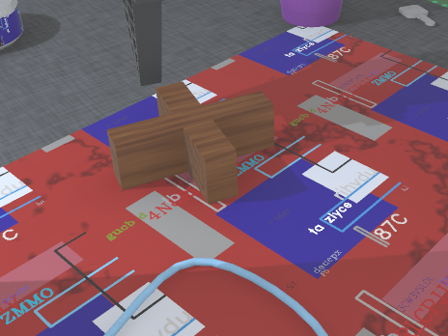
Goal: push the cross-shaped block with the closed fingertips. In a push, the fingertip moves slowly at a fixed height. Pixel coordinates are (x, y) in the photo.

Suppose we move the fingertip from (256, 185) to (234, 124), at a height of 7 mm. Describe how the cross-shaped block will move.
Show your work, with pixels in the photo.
In the photo, it goes mostly up.
The center of mass is at (194, 138). Projected to the push's height, it's at (195, 151).
The push's line passes right of the center of mass.
Pushing up, right of the center of mass, turns it counterclockwise.
Answer: It slides, and turns counterclockwise by about 35° (seen from above).
